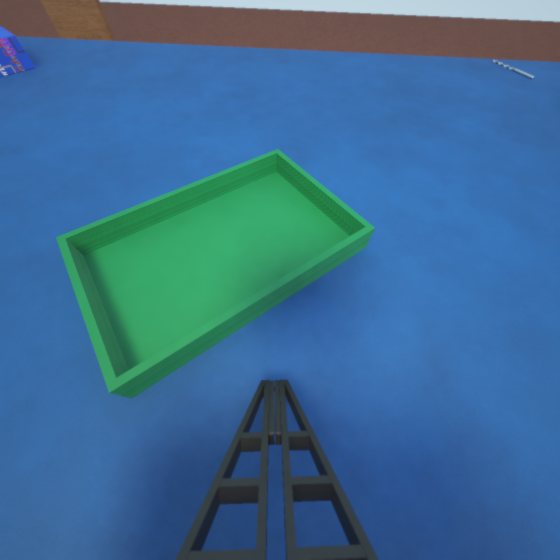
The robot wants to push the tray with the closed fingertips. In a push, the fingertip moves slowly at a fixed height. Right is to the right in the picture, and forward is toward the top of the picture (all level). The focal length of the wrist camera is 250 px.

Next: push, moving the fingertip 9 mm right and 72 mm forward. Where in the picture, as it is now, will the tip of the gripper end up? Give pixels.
[291, 257]

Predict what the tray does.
It slides, and turns counterclockwise by about 15° (seen from above).

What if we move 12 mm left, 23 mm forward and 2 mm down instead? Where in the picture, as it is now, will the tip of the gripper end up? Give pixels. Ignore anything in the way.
[252, 335]
